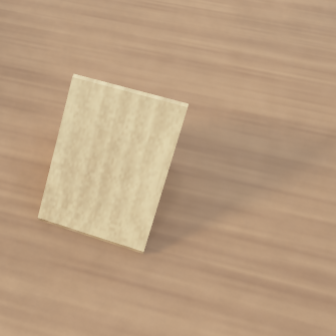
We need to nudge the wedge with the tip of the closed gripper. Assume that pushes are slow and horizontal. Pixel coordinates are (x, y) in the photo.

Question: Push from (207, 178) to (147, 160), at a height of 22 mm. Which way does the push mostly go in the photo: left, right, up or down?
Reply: left

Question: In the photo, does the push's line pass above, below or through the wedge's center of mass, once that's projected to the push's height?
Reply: Through it

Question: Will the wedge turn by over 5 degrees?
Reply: No.
